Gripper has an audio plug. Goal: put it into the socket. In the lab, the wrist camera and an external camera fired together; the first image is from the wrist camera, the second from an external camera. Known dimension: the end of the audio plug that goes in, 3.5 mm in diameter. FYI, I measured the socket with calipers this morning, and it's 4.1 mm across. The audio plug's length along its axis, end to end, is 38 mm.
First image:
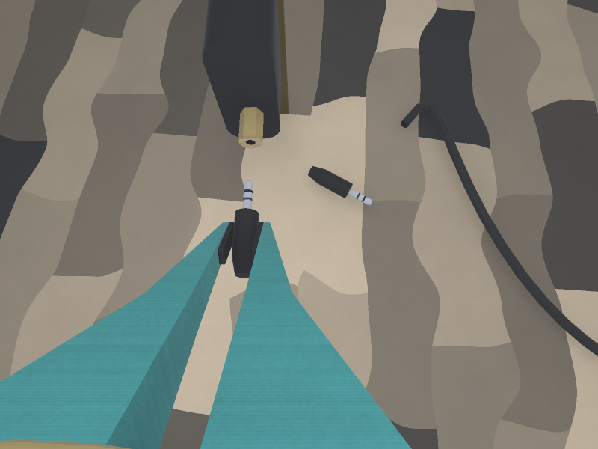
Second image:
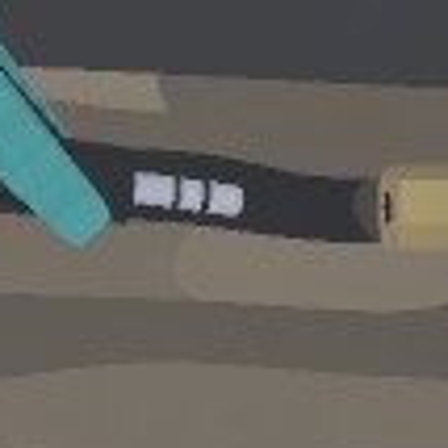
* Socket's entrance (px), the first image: (250, 142)
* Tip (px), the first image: (248, 182)
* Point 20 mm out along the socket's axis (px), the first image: (248, 186)
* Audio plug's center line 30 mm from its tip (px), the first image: (244, 253)
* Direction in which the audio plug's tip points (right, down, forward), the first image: [-0.01, -0.91, 0.42]
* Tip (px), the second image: (241, 201)
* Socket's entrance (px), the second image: (388, 207)
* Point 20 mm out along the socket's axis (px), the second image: (227, 207)
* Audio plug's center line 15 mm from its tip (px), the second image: (119, 184)
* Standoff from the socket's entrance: 18.4 mm
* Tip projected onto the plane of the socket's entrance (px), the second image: (388, 202)
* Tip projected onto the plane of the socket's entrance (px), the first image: (250, 141)
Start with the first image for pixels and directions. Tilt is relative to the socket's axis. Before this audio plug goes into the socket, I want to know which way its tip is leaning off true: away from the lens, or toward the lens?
Away from the lens
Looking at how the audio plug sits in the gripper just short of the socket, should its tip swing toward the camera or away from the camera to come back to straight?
Its tip should swing 8° toward the camera.
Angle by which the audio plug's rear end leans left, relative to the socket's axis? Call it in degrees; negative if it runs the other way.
1
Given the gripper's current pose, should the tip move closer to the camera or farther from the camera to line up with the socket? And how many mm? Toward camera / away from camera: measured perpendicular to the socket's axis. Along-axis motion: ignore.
Farther, 0.7 mm
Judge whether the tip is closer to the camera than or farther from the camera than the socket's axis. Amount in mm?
Closer, 0.7 mm
